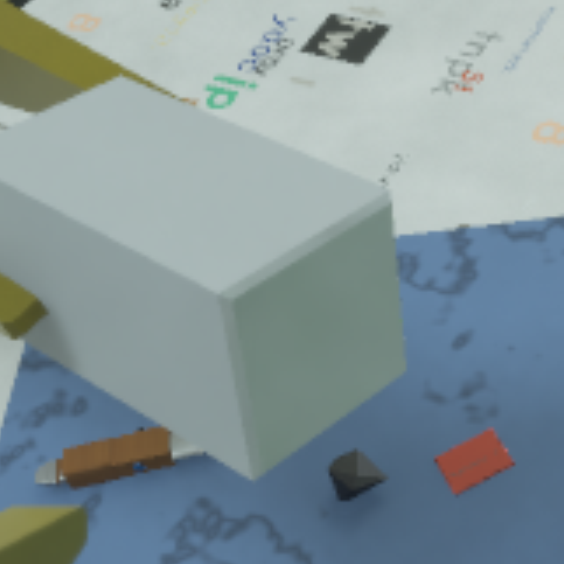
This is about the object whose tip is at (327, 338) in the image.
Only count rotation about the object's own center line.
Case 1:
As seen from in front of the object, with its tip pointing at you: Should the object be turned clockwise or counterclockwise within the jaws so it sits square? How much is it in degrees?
counterclockwise, 17 degrees

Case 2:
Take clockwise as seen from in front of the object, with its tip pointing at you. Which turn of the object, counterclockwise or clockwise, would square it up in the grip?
counterclockwise

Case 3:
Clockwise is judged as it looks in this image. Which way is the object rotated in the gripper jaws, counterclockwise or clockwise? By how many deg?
clockwise, 17 degrees
